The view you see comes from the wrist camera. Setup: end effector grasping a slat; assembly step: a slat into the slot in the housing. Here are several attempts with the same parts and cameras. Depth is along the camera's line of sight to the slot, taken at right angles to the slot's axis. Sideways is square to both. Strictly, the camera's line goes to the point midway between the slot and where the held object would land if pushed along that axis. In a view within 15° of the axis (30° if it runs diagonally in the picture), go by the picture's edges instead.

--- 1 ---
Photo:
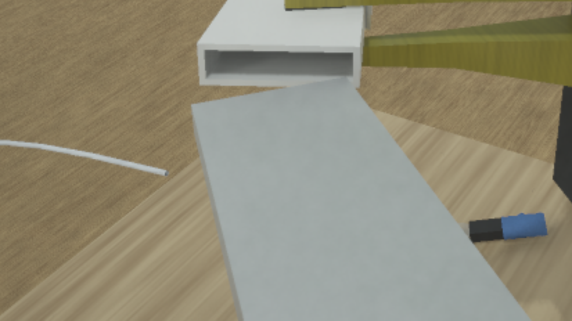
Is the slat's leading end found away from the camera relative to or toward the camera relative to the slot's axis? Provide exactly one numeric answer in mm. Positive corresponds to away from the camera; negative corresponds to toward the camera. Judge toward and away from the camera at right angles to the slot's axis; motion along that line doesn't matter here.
3

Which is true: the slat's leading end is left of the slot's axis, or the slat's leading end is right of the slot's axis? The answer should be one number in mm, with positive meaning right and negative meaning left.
1

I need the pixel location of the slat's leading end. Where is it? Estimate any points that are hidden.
(272, 103)

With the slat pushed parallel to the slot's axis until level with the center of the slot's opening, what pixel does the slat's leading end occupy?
(280, 80)

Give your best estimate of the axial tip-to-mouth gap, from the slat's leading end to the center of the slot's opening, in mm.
10 mm

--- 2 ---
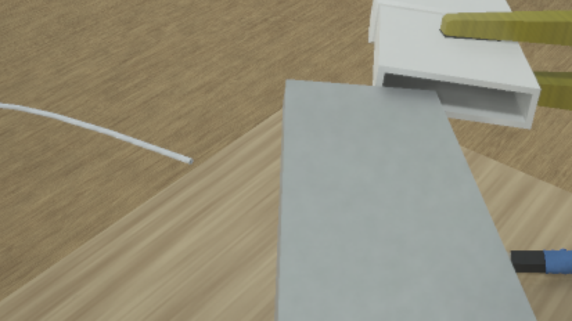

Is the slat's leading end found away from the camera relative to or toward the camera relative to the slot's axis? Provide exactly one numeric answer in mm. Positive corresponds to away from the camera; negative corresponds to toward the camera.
-2

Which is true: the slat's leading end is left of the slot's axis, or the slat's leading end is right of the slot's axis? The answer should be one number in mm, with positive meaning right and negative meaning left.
-20

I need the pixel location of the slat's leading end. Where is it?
(359, 98)

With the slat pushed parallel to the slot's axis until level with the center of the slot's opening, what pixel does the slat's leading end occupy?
(360, 93)

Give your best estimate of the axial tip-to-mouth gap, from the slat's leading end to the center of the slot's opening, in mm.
2 mm

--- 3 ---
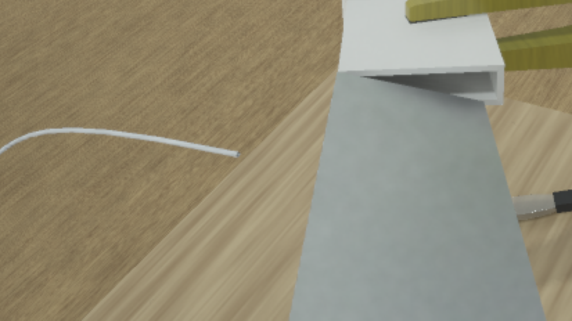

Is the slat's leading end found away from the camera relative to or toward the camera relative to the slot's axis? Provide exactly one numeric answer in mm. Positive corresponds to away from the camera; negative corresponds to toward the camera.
1

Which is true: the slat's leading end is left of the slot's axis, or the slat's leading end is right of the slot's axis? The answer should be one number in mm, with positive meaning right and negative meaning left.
-3

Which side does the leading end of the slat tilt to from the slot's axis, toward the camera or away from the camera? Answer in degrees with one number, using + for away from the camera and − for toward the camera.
5

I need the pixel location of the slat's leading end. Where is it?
(407, 99)

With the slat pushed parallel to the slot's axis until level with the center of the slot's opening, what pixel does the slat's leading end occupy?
(407, 95)

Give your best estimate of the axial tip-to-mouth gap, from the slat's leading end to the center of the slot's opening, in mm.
2 mm

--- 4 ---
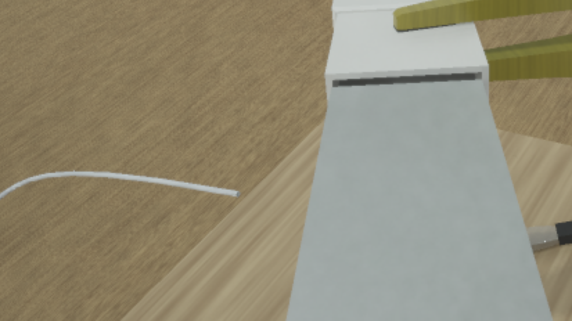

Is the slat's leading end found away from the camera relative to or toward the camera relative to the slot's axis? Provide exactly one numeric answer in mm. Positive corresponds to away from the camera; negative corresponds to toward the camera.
0

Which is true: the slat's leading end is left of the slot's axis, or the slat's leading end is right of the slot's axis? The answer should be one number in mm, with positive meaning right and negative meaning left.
0

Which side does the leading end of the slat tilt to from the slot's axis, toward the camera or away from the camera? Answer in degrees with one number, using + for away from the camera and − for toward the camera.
0

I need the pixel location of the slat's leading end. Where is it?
(407, 96)

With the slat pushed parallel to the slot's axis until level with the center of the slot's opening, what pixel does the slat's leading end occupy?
(406, 89)

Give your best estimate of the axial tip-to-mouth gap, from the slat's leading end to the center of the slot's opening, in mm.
3 mm

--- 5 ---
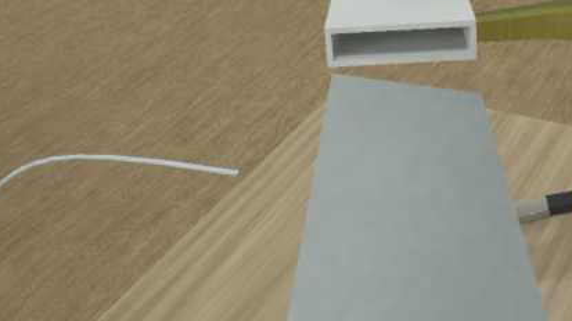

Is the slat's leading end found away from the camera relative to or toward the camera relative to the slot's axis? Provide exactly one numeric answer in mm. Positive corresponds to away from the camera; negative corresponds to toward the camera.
5

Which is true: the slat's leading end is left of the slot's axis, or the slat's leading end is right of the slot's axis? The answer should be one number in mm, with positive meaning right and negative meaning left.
0

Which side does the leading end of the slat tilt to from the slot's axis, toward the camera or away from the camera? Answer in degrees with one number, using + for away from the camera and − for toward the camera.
0

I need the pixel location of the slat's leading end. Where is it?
(404, 96)

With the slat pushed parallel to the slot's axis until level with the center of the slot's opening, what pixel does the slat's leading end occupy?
(402, 64)

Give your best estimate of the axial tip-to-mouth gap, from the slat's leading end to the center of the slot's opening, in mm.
16 mm

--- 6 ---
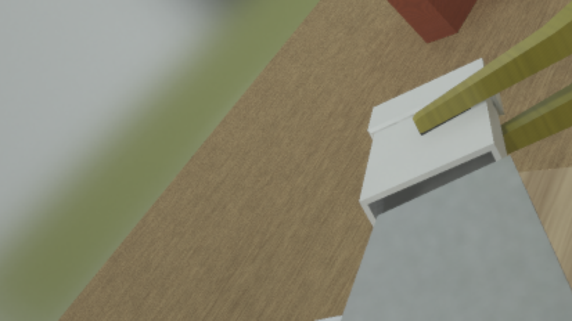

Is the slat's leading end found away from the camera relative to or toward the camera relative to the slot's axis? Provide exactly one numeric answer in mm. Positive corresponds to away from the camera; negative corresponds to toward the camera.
-4

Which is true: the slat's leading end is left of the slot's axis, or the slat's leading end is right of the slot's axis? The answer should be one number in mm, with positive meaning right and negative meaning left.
3

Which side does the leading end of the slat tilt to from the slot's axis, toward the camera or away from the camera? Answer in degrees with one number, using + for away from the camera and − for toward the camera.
15

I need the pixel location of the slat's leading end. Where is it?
(449, 198)

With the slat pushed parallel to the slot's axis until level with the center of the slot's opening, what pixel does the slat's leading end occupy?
(449, 173)

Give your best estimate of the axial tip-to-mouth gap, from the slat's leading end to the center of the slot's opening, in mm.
11 mm

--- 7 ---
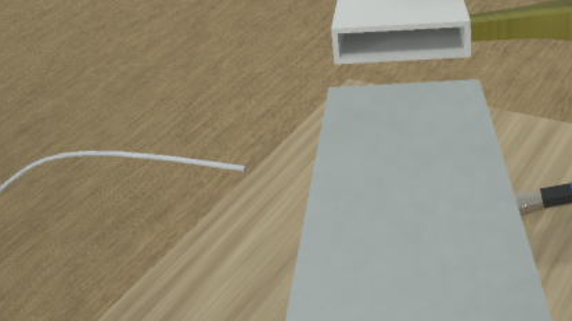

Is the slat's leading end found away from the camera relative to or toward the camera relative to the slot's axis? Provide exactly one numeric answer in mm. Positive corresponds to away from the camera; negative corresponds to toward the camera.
0

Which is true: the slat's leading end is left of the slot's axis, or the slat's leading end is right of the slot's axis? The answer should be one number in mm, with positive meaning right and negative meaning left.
0

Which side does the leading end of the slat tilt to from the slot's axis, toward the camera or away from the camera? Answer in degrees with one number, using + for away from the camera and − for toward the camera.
0

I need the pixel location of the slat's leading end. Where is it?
(404, 96)

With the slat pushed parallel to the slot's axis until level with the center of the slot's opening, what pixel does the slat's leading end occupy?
(401, 42)

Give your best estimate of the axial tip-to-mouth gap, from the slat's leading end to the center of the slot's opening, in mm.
29 mm

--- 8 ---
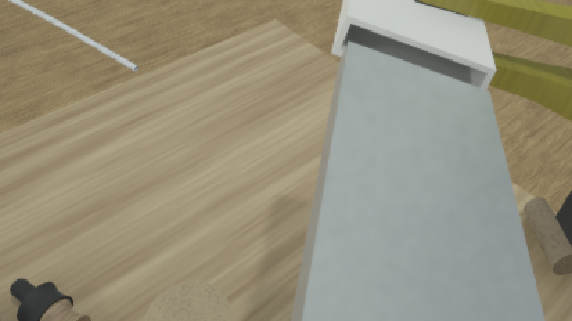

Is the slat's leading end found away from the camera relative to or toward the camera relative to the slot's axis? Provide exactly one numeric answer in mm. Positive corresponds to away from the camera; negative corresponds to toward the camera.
0

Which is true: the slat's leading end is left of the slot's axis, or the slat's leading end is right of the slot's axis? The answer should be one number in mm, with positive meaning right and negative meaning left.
0

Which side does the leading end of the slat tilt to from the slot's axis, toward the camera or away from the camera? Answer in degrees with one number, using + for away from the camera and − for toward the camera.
0

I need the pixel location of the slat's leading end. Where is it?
(414, 78)

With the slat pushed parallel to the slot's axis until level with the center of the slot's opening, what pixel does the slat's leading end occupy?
(413, 62)

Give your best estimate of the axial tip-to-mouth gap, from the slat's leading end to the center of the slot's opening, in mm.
7 mm
